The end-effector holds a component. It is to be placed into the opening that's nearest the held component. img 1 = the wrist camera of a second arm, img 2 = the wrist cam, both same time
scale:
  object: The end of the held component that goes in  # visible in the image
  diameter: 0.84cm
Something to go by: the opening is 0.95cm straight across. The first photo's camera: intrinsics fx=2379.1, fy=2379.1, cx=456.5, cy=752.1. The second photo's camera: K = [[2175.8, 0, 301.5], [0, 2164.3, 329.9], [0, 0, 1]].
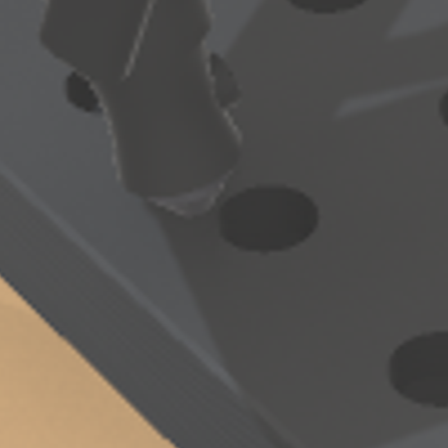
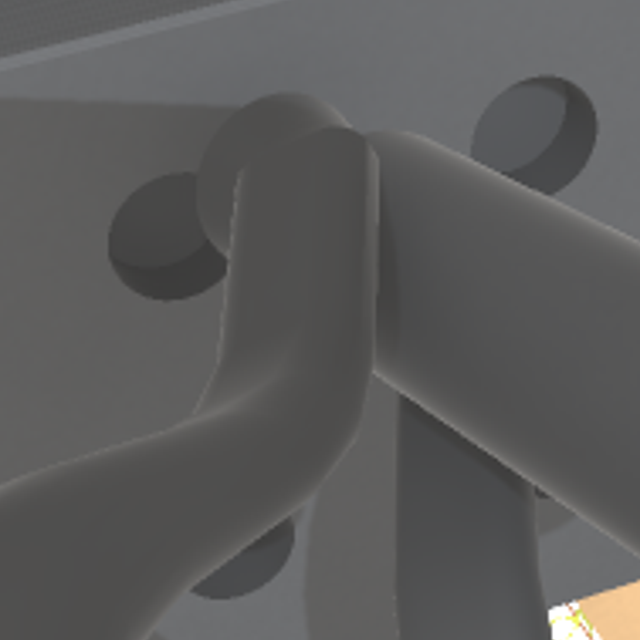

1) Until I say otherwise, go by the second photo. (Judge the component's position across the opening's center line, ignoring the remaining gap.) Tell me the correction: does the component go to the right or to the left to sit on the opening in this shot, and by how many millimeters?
To the left, 5 millimeters
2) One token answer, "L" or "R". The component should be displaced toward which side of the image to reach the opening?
L
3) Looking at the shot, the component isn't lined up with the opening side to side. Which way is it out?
Right
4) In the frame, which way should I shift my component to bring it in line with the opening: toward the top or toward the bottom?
bottom
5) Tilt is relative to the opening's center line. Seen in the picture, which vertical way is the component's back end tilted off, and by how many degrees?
Up, 7°
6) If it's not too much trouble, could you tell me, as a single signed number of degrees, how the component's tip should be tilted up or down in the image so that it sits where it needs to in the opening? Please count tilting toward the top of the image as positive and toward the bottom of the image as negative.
+7°
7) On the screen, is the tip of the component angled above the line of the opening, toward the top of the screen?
No
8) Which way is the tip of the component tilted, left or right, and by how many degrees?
Left, 9 degrees
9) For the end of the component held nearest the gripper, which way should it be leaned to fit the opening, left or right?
left
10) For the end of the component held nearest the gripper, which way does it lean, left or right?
right
